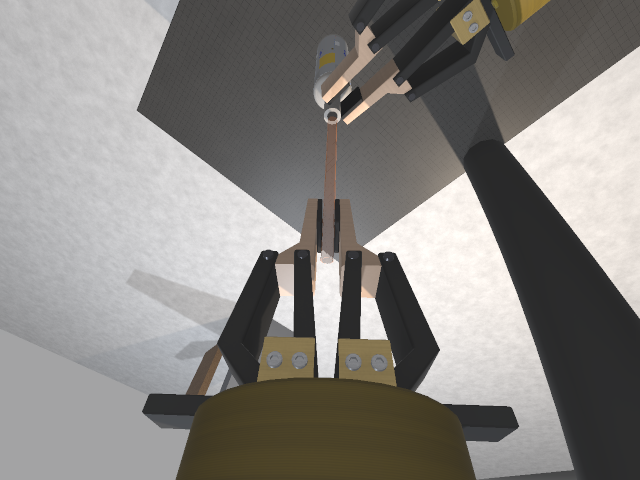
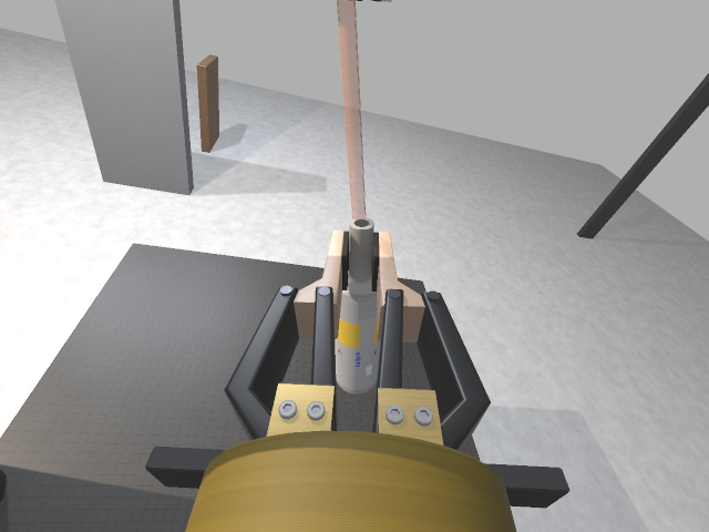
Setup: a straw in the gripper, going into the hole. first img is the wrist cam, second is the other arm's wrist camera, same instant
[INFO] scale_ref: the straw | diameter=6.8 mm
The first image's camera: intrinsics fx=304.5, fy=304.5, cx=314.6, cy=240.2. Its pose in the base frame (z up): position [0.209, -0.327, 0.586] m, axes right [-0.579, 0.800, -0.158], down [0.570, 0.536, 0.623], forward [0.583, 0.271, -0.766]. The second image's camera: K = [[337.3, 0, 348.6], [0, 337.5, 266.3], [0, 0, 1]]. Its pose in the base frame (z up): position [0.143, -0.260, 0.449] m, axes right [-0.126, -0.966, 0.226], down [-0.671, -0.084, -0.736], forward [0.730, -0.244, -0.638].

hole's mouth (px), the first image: [332, 116]
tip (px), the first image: [332, 120]
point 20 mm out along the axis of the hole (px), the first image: [332, 131]
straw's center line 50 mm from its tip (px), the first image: [330, 170]
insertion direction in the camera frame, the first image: [0.04, -0.77, 0.64]
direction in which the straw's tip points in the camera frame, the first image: [0.06, -0.85, 0.53]
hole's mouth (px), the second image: [361, 223]
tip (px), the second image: [359, 217]
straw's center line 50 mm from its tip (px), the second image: [352, 105]
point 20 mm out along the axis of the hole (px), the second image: [363, 185]
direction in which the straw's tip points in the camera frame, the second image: [0.07, 0.85, 0.51]
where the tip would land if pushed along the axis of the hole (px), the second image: [358, 221]
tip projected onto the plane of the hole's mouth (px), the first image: [332, 118]
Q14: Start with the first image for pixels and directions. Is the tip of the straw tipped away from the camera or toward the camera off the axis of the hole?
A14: toward
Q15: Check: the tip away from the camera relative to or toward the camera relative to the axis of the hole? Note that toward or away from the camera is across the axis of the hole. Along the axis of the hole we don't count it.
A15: away
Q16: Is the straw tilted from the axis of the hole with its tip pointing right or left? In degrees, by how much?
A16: right, 1 degree
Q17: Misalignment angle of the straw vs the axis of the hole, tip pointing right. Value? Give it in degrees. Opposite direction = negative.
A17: 1
